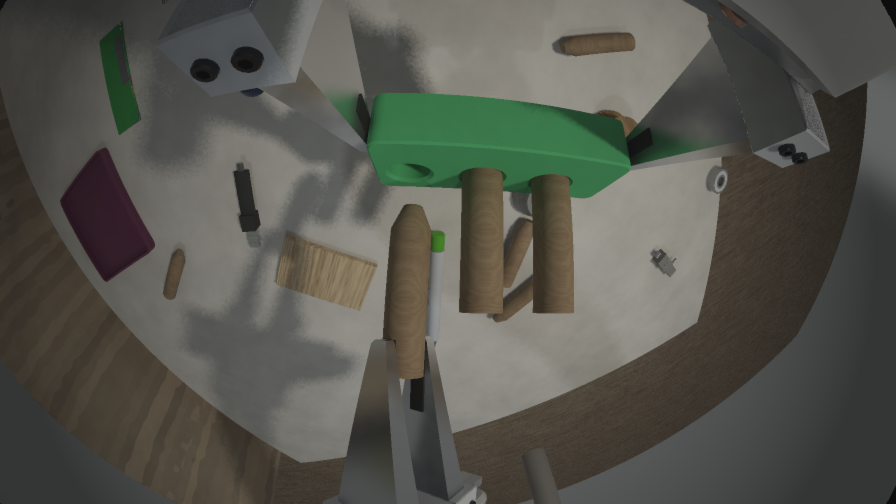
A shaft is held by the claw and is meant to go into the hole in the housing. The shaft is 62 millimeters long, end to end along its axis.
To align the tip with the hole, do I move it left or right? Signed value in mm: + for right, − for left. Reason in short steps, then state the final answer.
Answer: Tip at (413, 207), hole at (409, 173)
Gap along the axis ≈ 10.7 mm
Pushed straight in, it lands at (414, 180)
Its miss has a component of 5.6 px right
Scale that way ≈ 2.66 px/mm
Offset = 5.6 / 2.66 = 2.1 mm
=> -2.1

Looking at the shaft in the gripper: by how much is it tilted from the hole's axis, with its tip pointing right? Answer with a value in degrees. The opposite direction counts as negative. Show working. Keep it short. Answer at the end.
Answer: Tip at (413, 207)
50 mm back along its center line: (403, 342)
If it were straight, that would be at (407, 341)
The difference has a component of 3.8 px left
At about 2.79 px/mm, that's 3.8 / 2.79 = 1.4 mm
Its back end leans asin(1.4 / 50) = 2° that way, so its tip points right
=> 2

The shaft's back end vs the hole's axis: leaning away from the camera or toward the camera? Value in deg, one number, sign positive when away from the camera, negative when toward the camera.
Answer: -3

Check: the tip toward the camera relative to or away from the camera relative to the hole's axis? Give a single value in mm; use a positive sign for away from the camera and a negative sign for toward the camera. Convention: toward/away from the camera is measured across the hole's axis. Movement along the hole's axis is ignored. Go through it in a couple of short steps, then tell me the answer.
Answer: Tip at (413, 207), hole at (409, 173)
Gap along the axis ≈ 10.7 mm
Pushed straight in, it lands at (414, 180)
Its miss has a component of 6.8 px away from the camera
Scale that way ≈ 0.99 px/mm
Offset = 6.8 / 0.99 = 6.9 mm
=> 6.9
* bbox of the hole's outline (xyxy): [388, 165, 430, 181]
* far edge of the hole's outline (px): (409, 181)
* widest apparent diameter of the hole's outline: 42 px
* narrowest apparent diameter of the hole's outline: 16 px
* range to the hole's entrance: 11.7 cm
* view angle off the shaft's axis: 71°
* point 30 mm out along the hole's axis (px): (404, 254)
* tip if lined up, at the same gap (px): (407, 201)
